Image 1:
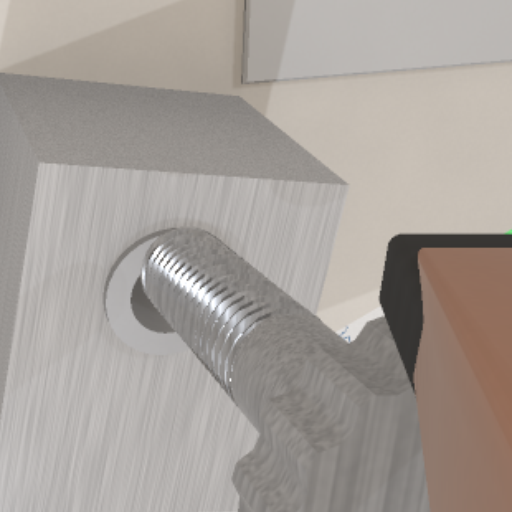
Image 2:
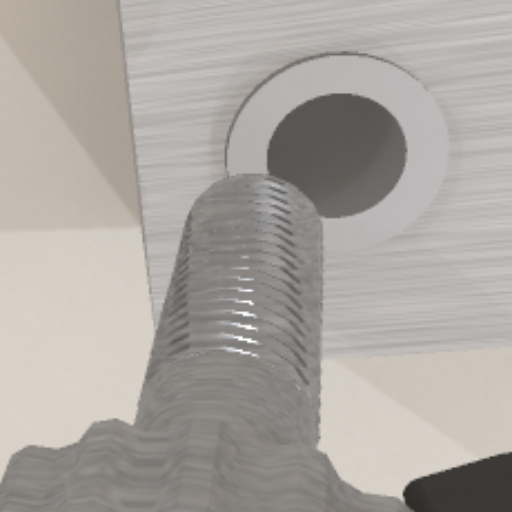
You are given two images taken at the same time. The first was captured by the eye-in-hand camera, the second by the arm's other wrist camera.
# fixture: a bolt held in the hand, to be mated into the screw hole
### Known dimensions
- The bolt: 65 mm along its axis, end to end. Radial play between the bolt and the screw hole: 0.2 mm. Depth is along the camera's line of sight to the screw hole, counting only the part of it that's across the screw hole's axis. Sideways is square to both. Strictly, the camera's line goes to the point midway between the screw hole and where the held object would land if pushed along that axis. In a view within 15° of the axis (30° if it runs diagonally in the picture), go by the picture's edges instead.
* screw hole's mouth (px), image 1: [172, 295]
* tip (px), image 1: [183, 269]
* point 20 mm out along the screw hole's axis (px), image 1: [220, 372]
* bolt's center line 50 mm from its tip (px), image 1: [367, 451]
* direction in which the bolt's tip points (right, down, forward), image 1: [-0.23, -0.18, 0.96]
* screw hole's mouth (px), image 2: [335, 156]
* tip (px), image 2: [252, 231]
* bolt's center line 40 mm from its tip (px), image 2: [218, 475]
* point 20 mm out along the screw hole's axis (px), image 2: [380, 228]
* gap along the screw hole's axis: 10 mm
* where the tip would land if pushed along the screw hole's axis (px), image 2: [240, 198]
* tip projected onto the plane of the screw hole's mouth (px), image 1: [162, 238]
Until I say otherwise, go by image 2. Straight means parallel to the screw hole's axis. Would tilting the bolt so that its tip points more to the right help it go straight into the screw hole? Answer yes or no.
no
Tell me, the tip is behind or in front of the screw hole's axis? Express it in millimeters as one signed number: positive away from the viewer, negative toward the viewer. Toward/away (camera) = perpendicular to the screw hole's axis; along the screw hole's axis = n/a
0
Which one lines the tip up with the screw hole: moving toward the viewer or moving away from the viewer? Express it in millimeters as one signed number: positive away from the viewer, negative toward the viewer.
0
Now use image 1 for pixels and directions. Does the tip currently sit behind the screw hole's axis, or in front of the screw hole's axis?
in front
